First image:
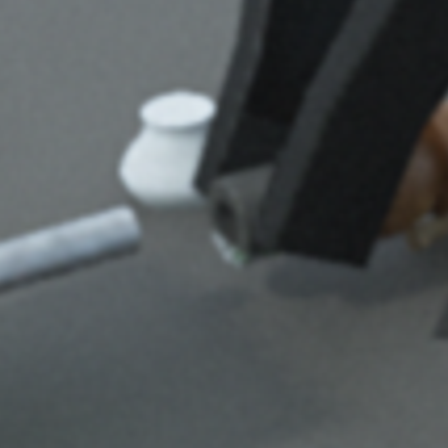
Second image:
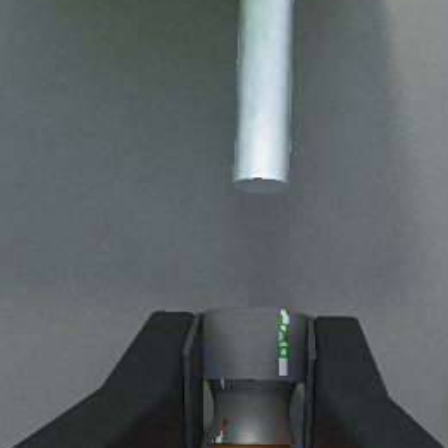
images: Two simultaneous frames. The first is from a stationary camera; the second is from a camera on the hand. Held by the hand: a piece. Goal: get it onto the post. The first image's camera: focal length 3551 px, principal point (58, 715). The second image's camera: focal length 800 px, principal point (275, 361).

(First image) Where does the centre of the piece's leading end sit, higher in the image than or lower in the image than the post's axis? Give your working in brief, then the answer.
Leading end at (227, 223), post at (130, 230)
Gap along the axis ≈ 19.5 mm
Pushed straight on, it lands at (133, 251)
Its miss has a component of 20.9 px down in the image
Scale that way ≈ 5.48 px/mm
Offset = 20.9 / 5.48 = 3.8 mm
So: lower
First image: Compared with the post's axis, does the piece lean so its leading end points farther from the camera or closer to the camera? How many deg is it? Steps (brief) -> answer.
Leading end at (227, 223)
30 mm back along its center line: (368, 181)
If it were straight, that would be at (368, 181)
The difference has a component of 0.0 px closer to the camera
At about 2.27 px/mm, that's 0.0 / 2.27 = 0.0 mm
Its rear end leans asin(0.0 / 30) = 0° that way
So: 0 deg
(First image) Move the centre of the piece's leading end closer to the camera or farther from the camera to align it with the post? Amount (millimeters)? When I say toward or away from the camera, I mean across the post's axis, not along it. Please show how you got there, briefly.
The first image: leading end at (227, 223), post at (130, 230)
The second image: leading end at (254, 313), post at (261, 185)
Let g be the gap along the axis, d the offset away from the first image's camera, and s the offset downward in the first image
s ≈ 3.8 mm
In the first image it looks 17.6 mm out along the axis: 0.93 g - 0.36 d = 17.6
In the second image it looks -0.4 mm across the axis (right is positive): 0.89 d - 0.45 s = -0.4
Solving: g = 19.5 mm, d = 1.5 mm
So: closer, 1.5 mm
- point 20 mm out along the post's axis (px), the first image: (226, 202)
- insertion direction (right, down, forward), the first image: [-0.90, 0.31, -0.31]
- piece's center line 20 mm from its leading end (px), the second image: (250, 439)
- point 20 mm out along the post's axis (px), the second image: (257, 313)
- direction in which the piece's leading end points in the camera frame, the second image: [0.03, -1.00, 0.06]
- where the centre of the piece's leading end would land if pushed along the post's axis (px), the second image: (258, 192)
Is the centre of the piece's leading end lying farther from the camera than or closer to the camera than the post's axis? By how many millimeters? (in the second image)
farther, 4.1 mm
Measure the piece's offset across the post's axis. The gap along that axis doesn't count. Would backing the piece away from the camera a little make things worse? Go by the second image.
Yes
